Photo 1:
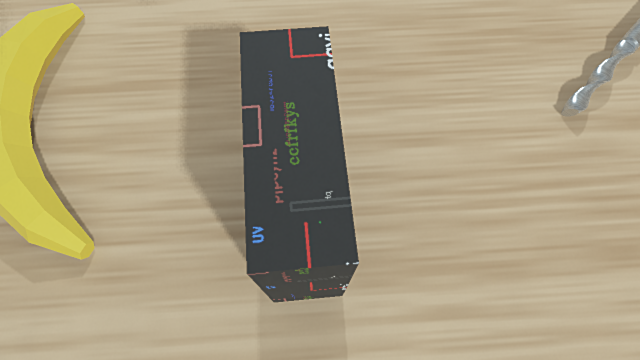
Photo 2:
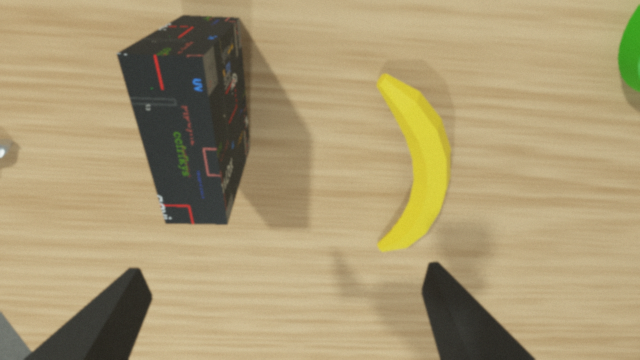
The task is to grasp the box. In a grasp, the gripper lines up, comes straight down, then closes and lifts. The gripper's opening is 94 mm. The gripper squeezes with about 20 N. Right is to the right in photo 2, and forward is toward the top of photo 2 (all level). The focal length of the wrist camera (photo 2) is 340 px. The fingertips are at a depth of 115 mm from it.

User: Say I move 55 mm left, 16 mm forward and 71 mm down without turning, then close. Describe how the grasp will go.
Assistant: It's held firmly, and lifts cleanly.

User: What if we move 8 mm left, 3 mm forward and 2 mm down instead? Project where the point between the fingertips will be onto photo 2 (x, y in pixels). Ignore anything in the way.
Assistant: (262, 270)

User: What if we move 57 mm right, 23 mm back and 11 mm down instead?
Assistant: (432, 291)

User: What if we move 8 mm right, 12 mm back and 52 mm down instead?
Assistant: (311, 207)

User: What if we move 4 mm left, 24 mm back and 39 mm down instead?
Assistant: (285, 245)
